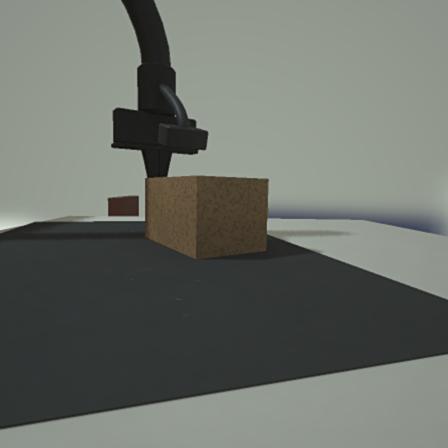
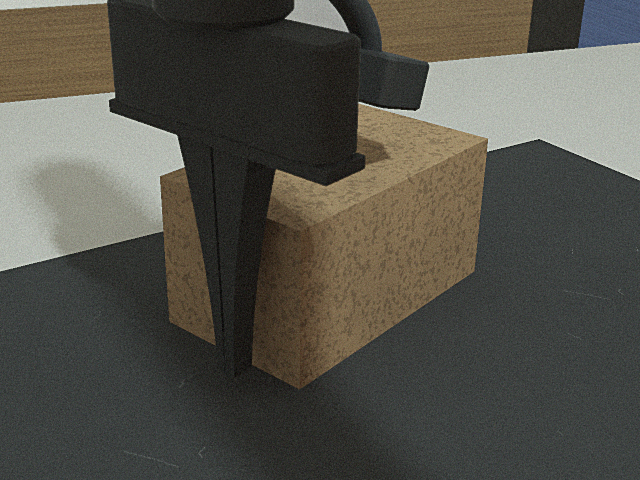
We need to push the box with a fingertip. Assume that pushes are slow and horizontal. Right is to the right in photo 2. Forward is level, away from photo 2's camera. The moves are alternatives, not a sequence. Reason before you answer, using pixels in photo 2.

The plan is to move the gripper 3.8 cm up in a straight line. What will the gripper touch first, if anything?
Path of the gripper's tip: (235, 370) to (232, 299)
Height above the table: 0.9 cm to 4.7 cm
Nothing is in the way.
Answer: Nothing

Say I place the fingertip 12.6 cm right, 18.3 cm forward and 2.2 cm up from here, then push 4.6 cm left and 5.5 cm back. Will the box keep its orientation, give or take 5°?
Center of mass: (331, 228)
Path: (456, 178) to (389, 214)
The line of the push goes through the center of mass.
That leaves almost no lever to turn it.
Answer: Yes
